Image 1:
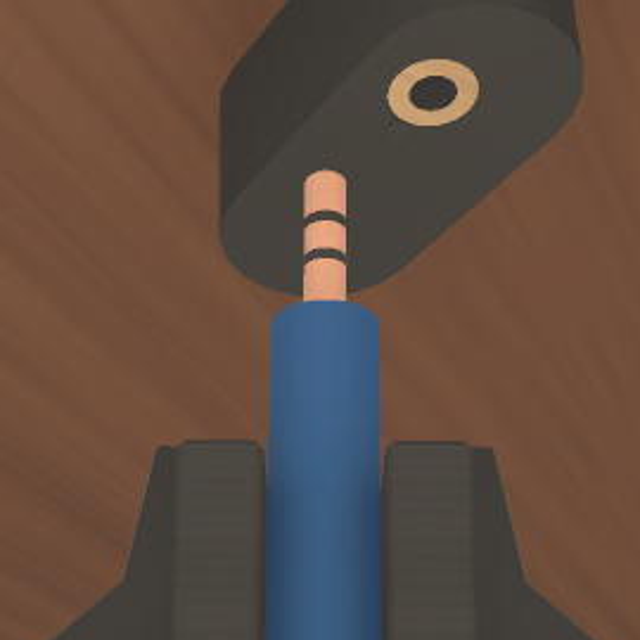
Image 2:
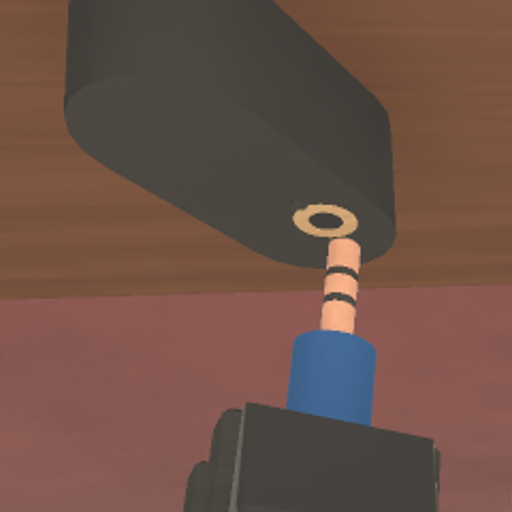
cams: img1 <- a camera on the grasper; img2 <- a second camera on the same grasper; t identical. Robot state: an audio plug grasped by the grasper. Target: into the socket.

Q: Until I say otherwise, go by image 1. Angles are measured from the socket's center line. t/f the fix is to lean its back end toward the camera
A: true
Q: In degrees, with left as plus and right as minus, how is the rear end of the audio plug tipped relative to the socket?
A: +3°
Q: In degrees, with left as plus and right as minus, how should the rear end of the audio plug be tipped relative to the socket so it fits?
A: -3°
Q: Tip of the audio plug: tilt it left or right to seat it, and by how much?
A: Left by 3°
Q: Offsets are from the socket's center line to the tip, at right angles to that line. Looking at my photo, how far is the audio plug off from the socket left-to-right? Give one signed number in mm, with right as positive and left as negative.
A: -9.6 mm
